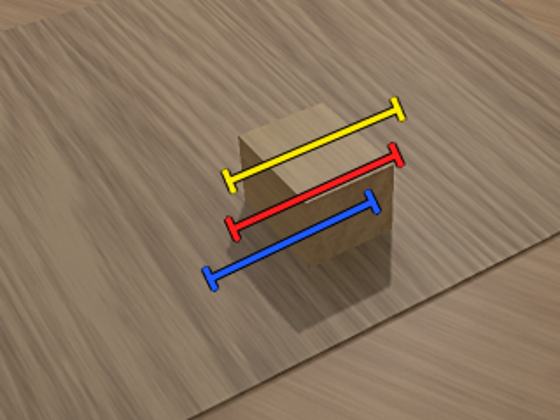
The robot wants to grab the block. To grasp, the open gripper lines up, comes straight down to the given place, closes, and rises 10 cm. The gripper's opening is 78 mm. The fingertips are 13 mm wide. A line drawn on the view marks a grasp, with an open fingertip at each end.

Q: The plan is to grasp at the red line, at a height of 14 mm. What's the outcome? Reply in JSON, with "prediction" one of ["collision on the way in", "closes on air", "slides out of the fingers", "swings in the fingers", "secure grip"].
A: {"prediction": "secure grip"}
